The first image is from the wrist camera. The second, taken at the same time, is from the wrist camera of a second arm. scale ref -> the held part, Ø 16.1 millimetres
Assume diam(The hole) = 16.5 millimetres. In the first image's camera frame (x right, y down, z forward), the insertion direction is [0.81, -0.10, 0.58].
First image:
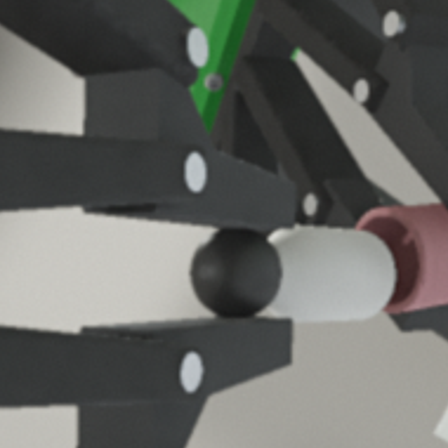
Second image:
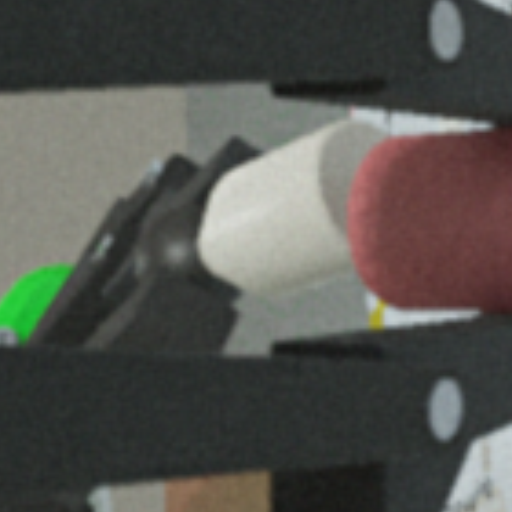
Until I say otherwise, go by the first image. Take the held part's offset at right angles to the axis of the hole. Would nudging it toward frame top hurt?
No
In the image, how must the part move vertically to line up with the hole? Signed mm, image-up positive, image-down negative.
+1.9 mm
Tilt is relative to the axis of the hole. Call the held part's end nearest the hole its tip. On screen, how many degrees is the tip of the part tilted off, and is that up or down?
6°, down
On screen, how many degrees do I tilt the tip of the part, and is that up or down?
6°, up
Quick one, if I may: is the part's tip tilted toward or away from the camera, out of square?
Away
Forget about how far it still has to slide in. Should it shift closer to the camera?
Yes
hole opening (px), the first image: x=385, y=260
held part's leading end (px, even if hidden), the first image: x=358, y=275
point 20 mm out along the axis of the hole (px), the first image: x=300, y=272
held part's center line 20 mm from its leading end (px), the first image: x=289, y=273
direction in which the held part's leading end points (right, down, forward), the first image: [0.67, 0.02, 0.75]
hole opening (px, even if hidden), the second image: x=405, y=223
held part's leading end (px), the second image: x=372, y=188
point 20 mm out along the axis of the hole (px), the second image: x=274, y=226
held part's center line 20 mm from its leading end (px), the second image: x=260, y=234
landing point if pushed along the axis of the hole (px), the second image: x=398, y=187
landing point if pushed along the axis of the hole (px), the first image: x=373, y=272
